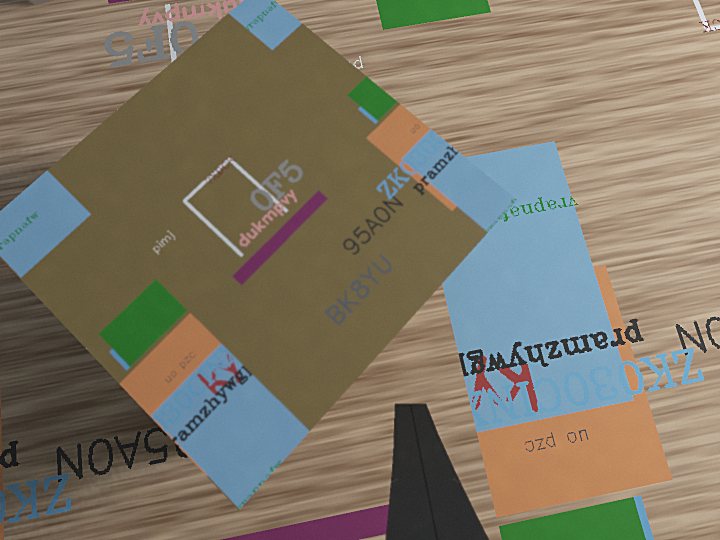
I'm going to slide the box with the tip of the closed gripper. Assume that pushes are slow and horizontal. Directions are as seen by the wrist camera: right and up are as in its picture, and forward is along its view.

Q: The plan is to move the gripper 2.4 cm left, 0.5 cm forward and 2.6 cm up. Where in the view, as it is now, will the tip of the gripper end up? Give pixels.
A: (330, 325)

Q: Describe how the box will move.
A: It slides along with almost no turn.
